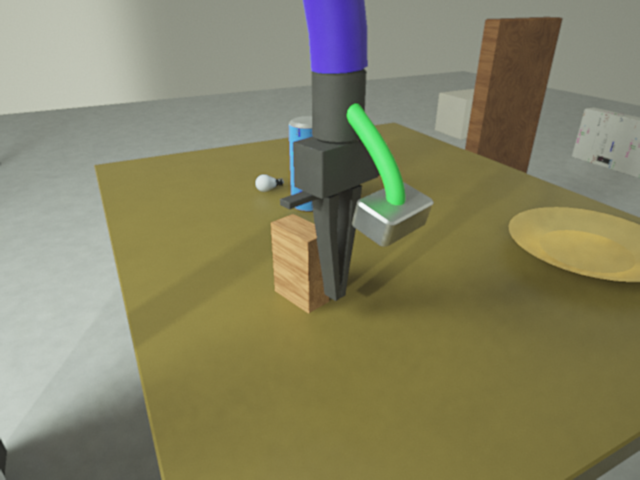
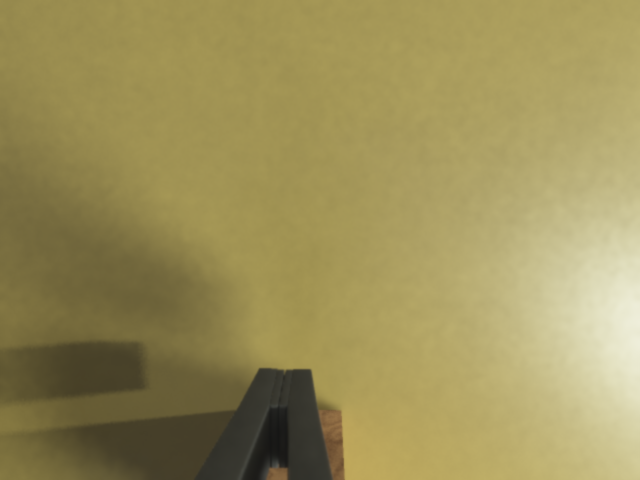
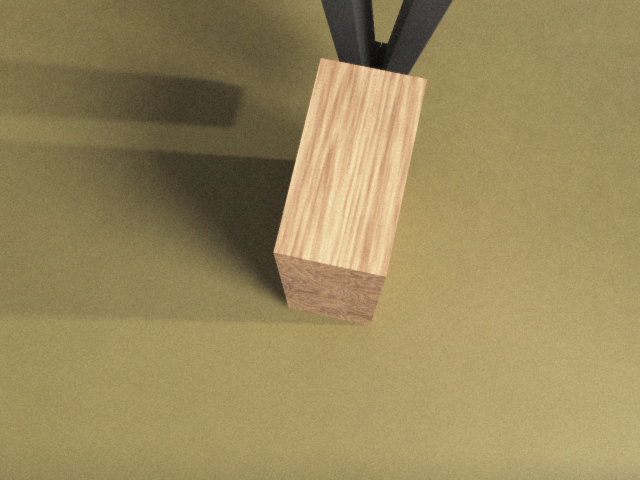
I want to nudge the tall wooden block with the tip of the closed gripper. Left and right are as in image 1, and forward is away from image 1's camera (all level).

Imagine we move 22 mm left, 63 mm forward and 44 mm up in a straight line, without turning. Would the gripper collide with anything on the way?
Yes
